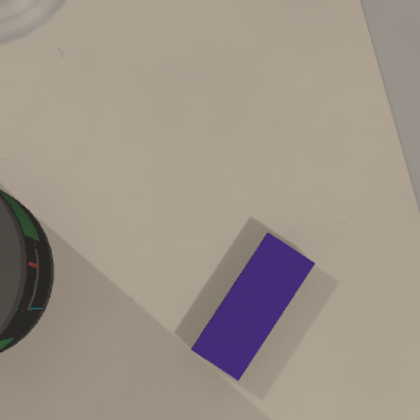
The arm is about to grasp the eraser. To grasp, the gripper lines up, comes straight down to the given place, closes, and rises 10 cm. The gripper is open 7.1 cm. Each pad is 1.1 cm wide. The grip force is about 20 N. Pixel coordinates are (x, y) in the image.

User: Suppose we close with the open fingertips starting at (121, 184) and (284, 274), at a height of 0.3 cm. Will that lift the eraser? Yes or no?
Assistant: No
